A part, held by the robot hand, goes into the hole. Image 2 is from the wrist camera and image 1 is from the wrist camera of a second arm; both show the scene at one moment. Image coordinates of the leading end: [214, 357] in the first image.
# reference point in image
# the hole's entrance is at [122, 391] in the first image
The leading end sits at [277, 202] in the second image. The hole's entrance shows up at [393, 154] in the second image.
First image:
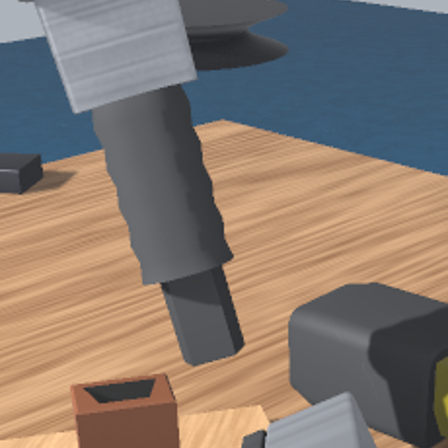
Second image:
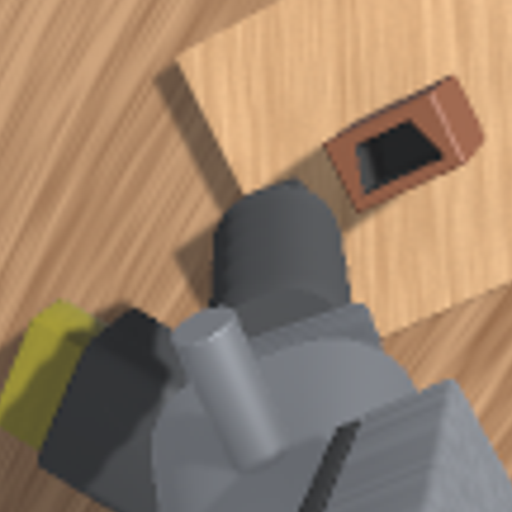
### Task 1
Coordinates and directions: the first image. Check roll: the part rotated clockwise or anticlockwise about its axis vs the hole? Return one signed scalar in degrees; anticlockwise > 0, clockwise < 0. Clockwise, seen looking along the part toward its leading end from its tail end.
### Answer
-10

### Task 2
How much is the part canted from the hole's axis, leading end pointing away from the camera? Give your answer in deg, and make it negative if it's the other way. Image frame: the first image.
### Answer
-14

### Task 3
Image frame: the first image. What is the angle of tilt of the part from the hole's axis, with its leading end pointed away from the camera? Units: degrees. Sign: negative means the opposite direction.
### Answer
-14

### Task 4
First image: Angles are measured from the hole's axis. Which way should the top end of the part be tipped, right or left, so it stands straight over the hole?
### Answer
It should be tipped right.

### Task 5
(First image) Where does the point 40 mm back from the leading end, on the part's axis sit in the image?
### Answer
[131, 79]

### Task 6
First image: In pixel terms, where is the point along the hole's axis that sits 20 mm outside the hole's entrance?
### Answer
[108, 262]

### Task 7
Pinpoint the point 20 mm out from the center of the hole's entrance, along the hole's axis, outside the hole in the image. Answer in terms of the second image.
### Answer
[354, 190]

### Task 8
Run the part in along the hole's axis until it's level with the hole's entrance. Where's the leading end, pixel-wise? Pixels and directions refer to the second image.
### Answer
[287, 194]

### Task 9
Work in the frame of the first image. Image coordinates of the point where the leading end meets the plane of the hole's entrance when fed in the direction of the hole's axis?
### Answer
[216, 382]

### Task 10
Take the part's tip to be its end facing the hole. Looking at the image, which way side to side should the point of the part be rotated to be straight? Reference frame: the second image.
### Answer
Right

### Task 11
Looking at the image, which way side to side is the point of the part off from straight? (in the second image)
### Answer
Left
